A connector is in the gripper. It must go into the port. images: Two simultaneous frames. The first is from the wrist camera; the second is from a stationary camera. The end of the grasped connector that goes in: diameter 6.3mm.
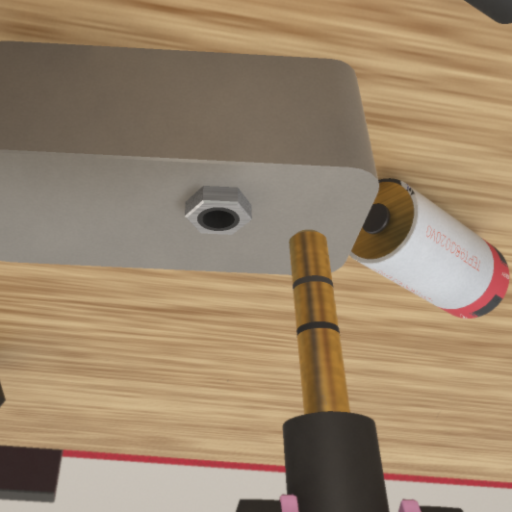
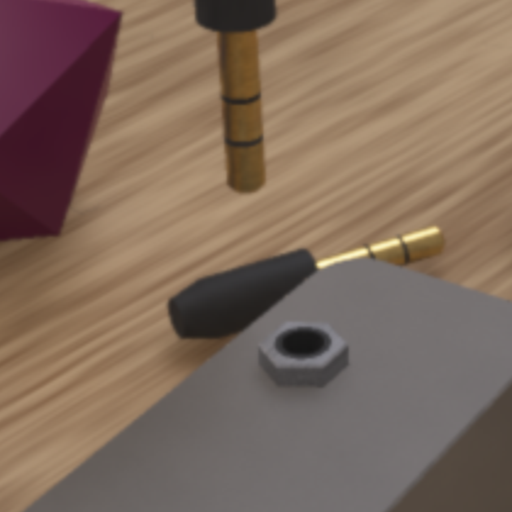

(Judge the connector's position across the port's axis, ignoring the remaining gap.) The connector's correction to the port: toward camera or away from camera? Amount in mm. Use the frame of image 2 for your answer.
Toward camera, 23 mm.

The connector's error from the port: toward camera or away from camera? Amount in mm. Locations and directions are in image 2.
Away from camera, 23 mm.

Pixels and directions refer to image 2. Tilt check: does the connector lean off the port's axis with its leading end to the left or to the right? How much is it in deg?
0°

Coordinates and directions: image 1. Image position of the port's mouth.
(218, 219)

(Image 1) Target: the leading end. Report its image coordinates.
(307, 236)

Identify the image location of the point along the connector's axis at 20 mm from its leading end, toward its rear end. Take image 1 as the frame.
(320, 353)

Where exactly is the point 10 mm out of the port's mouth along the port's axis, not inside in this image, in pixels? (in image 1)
(217, 261)

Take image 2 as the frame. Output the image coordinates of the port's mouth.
(302, 342)

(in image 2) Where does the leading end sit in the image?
(246, 187)

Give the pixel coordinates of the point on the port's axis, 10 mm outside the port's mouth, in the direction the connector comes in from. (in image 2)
(300, 289)

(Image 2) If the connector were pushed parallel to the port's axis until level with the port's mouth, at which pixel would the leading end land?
(252, 269)

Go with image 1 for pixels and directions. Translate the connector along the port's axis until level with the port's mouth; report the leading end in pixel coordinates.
(299, 164)

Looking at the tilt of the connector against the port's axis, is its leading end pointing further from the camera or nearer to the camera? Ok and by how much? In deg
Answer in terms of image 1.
0°
